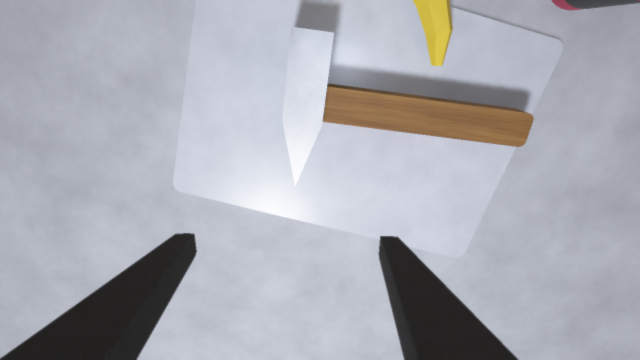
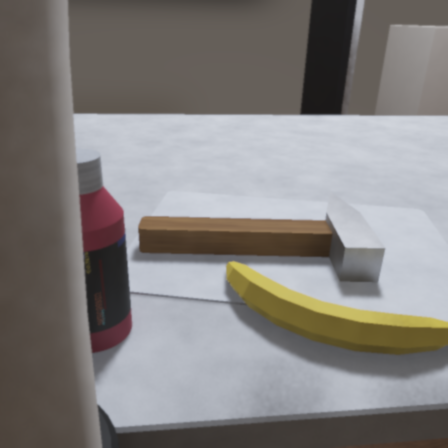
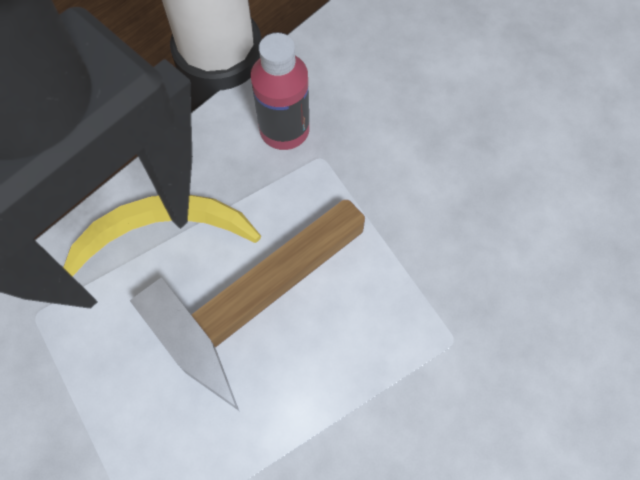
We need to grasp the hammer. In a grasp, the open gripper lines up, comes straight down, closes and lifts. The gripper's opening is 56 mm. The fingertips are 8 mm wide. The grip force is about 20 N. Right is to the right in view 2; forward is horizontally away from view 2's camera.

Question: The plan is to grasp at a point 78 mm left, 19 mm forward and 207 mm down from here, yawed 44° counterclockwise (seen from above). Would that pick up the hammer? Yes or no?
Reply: No
